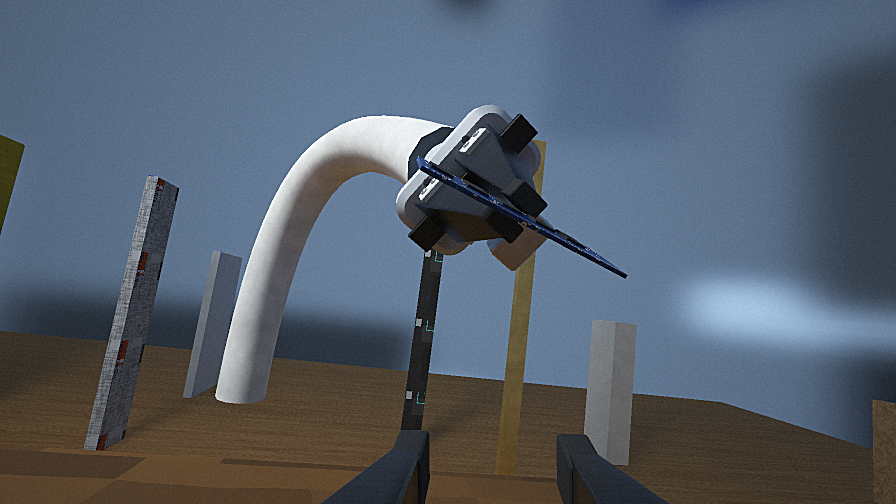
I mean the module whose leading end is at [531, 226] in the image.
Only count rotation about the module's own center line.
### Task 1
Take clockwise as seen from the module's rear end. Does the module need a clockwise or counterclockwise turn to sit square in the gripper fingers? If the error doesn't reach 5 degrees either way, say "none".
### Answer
counterclockwise
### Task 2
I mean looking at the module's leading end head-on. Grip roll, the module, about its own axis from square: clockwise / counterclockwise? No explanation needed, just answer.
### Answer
counterclockwise
